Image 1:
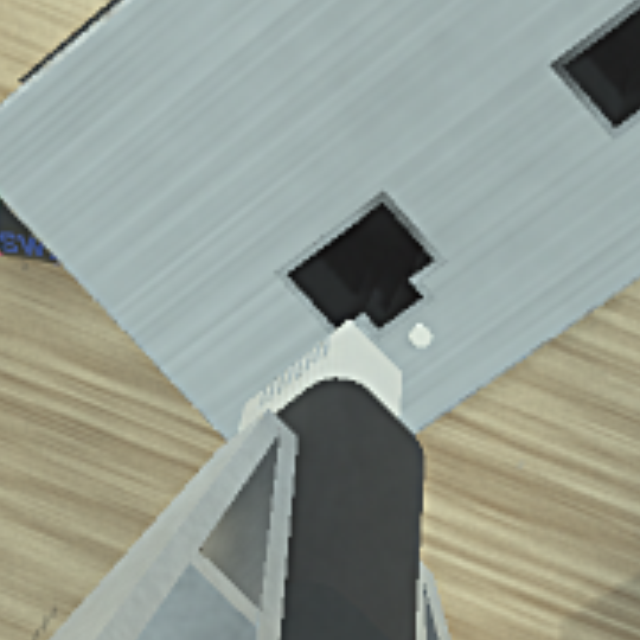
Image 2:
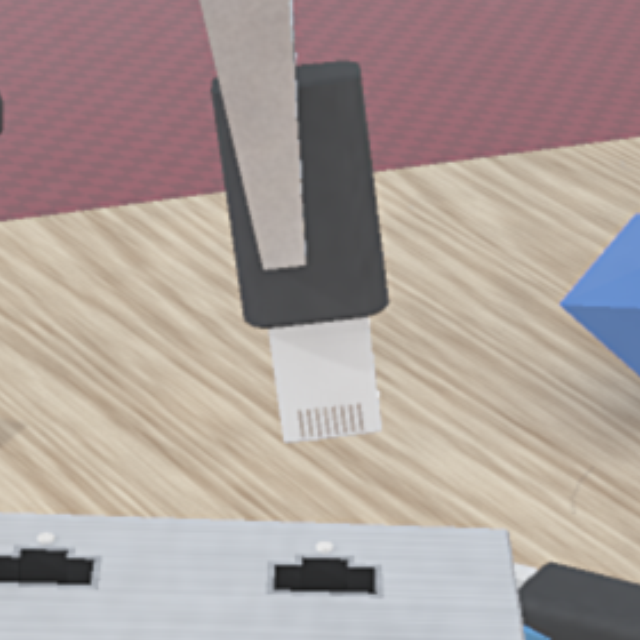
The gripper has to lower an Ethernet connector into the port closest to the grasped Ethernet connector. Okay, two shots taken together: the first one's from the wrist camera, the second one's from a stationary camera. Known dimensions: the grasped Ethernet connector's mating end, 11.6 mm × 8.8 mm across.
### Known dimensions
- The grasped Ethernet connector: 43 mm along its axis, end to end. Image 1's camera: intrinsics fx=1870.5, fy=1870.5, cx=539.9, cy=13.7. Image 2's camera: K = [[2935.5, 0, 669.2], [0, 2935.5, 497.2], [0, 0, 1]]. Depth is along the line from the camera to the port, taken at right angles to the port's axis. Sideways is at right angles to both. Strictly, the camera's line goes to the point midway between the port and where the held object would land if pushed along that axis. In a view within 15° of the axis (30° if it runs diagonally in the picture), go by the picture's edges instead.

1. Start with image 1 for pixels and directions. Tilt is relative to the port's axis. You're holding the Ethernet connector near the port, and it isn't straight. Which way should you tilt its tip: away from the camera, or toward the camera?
toward
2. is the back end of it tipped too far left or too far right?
right
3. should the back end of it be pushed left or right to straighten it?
left
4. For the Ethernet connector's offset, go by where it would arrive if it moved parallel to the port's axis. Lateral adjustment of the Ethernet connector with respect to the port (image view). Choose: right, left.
Left
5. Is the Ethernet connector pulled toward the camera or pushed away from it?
pushed
